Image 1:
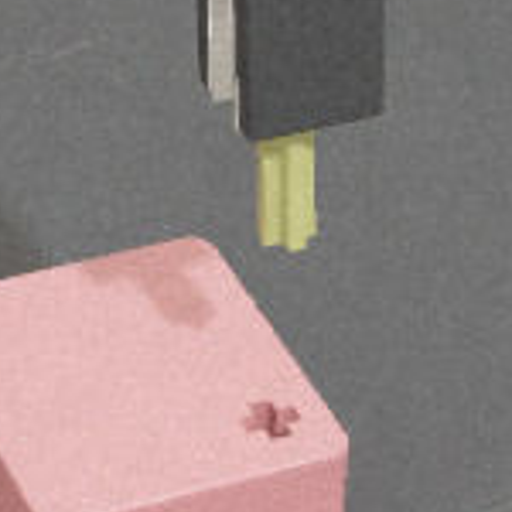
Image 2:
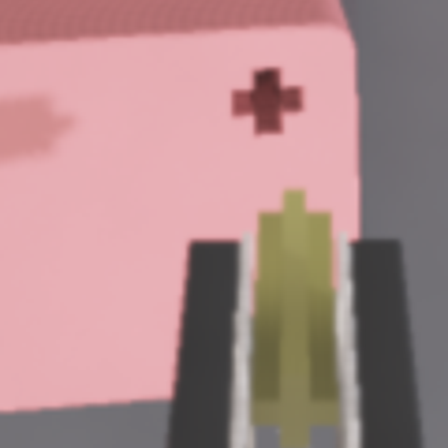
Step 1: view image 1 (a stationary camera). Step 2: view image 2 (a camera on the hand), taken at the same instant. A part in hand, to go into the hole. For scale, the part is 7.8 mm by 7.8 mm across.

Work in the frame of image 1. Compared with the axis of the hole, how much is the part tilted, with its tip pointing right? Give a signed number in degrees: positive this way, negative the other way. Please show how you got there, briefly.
Tip at [286, 236]
10 mm back along its center line: [285, 177]
If it were straight, that would be at [290, 180]
The difference has a component of 4.5 px left
At about 6.96 px/mm, that's 4.5 / 6.96 = 0.6 mm
Its rear end leans asin(0.6 / 10) = 3° that way, so its tip points right
Answer: 3
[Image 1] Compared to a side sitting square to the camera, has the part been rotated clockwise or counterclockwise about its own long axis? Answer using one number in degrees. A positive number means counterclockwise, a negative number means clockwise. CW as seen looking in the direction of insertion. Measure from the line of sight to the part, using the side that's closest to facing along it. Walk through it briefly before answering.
Across its tip, its midline runs from [261, 242] to [311, 230]
Square to the camera, that would run from [259, 237] to [313, 236]
So it's rolled about 22° counterclockwise
Answer: 22
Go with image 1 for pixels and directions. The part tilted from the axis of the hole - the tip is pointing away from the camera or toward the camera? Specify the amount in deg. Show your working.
If it were straight, the part would be seen about 53° from end-on
It's seen about 58° from end-on
Its rear end leans 58 - 53 = 5° away from the camera, so its tip points toward the camera
Answer: Toward, 5°
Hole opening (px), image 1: [270, 419]
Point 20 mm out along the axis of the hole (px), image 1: [276, 315]
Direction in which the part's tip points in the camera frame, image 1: [0.02, 0.81, 0.59]
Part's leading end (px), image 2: [294, 221]
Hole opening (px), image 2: [267, 101]
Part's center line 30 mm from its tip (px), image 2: [294, 381]
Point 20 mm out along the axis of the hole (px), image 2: [282, 171]
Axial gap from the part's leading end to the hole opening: 34.4 mm
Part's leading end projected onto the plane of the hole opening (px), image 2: [267, 94]
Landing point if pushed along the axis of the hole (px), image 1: [276, 418]
